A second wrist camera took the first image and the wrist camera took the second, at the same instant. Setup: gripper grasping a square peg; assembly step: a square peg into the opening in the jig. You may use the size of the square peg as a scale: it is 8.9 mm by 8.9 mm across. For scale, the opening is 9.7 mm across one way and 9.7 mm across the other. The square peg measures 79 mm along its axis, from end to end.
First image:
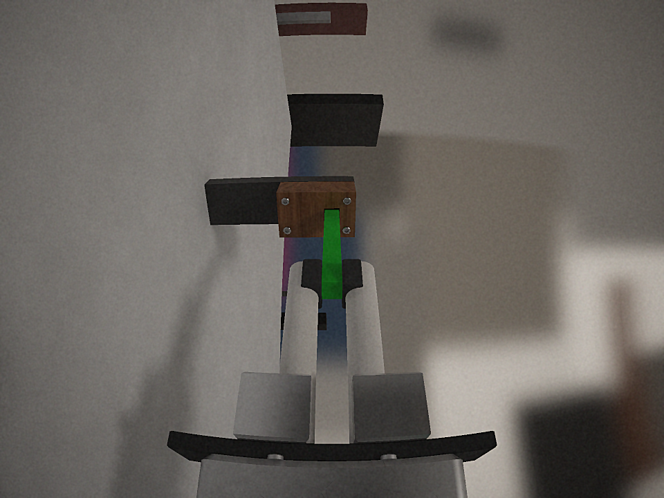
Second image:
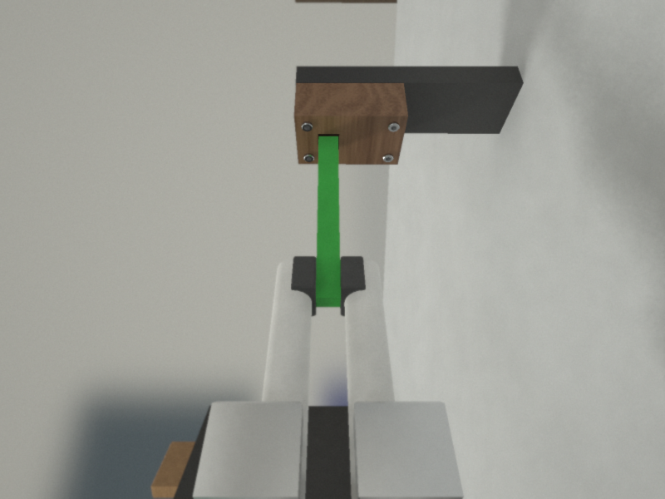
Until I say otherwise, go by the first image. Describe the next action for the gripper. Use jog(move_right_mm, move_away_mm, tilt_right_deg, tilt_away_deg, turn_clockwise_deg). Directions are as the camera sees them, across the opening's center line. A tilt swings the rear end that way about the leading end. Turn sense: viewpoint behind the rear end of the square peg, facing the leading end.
jog(-0.1, -0.1, 0, 0, 0)
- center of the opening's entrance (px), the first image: (331, 215)
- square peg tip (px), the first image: (331, 216)
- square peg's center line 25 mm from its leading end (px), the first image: (331, 234)
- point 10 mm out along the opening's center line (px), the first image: (331, 222)
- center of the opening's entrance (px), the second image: (328, 141)
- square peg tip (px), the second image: (328, 143)
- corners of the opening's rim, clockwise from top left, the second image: (317, 133), (339, 133), (338, 149), (318, 149)
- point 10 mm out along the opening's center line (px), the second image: (328, 158)
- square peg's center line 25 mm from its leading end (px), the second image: (328, 186)
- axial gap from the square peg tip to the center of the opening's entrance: 1 mm
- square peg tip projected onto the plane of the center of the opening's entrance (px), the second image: (328, 141)
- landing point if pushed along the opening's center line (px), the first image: (331, 215)
